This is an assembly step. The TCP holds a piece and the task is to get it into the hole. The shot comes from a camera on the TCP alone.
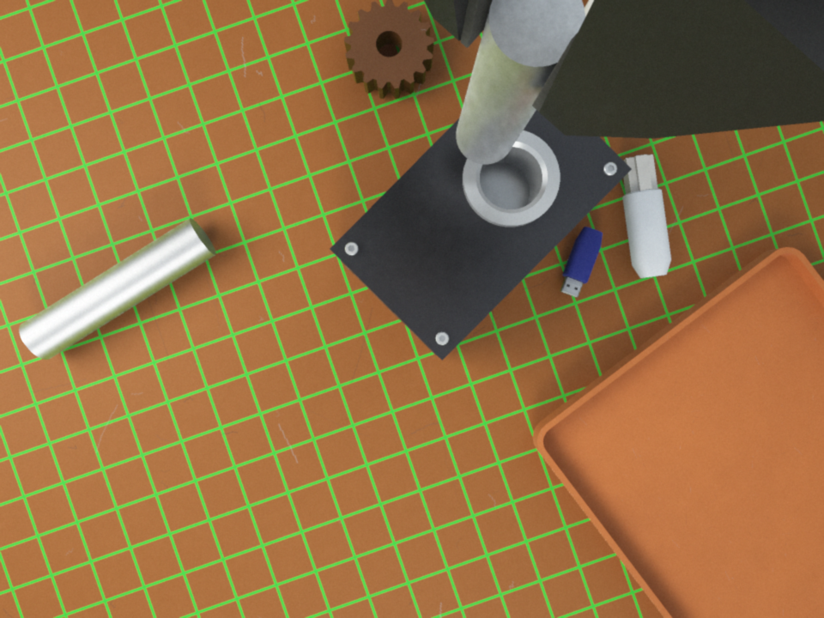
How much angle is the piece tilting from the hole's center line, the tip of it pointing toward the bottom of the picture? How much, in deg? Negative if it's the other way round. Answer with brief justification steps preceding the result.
Tip at (485,135)
50 mm back along its center line: (509,80)
If it were straight, that would be at (509,80)
The difference has a component of 0.1 px toward the bottom of the picture
At about 4.13 px/mm, that's 0.1 / 4.13 = 0.0 mm
Its back end leans asin(0.0 / 50) = 0° that way
=> 0
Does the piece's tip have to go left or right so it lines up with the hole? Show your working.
Tip at (485,135), hole at (511,177)
Gap along the axis ≈ 17.4 mm
Pushed straight in, it lands at (479,148)
Its miss has a component of 32.4 px left
Scale that way ≈ 2.92 px/mm
Offset = 32.4 / 2.92 = 11.1 mm
=> right
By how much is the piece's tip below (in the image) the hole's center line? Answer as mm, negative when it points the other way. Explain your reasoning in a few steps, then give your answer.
Tip at (485,135), hole at (511,177)
Gap along the axis ≈ 17.4 mm
Pushed straight in, it lands at (479,148)
Its miss has a component of 28.5 px toward the top of the picture
Scale that way ≈ 2.92 px/mm
Offset = 28.5 / 2.92 = 9.8 mm
=> -9.8
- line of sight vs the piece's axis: 16°
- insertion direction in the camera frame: [0.00, 0.00, 1.00]
